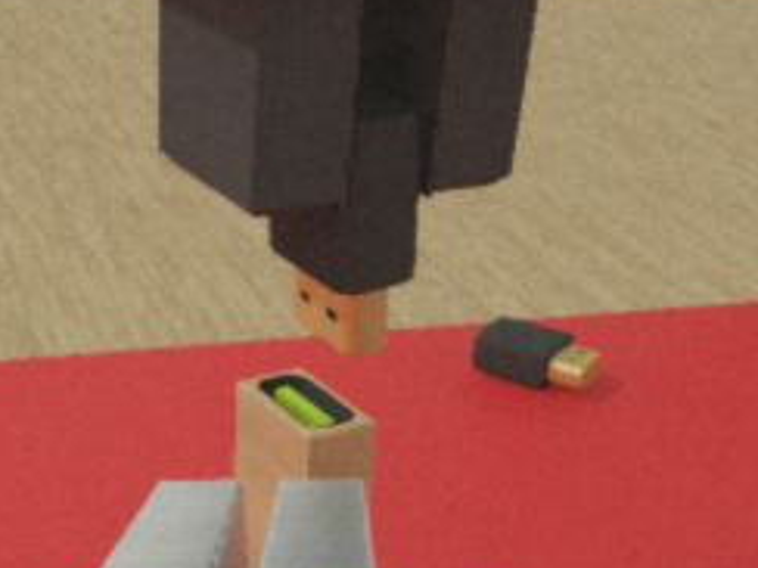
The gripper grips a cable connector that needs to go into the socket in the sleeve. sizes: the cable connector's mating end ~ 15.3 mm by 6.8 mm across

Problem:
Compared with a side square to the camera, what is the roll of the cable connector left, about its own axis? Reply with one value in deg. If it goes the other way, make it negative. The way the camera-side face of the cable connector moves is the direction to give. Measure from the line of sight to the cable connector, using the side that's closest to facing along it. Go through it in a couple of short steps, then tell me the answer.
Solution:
Across its leading end, its midline runs from (317, 337) to (360, 325)
Square to the camera, that would run from (313, 330) to (364, 331)
So it's rolled about 34° right
Final answer: -34

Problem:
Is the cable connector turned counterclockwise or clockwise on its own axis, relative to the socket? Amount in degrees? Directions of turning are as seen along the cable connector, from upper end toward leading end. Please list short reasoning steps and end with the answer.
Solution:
Across its leading end, its midline runs from (317, 337) to (360, 325)
Matched to the socket, that would run from (317, 337) to (360, 325)
So it's rolled about 0°
Final answer: 0°

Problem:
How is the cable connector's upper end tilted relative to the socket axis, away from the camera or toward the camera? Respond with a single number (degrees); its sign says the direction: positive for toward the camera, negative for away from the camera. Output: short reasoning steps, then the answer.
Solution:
Leading end at (339, 331)
10 mm back along its center line: (340, 260)
If it were straight, that would be at (343, 259)
The difference has a component of 1.4 px toward the camera
At about 2.7 px/mm, that's 1.4 / 2.7 = 0.5 mm
Its upper end leans asin(0.5 / 10) = 3° that way, so its leading end points away from the camera
Final answer: 3
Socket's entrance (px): (305, 400)
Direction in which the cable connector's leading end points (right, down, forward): [-0.03, 0.82, 0.57]
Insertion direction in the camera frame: [-0.07, 0.85, 0.52]
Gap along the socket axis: 10.4 mm
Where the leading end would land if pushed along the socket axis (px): (334, 401)
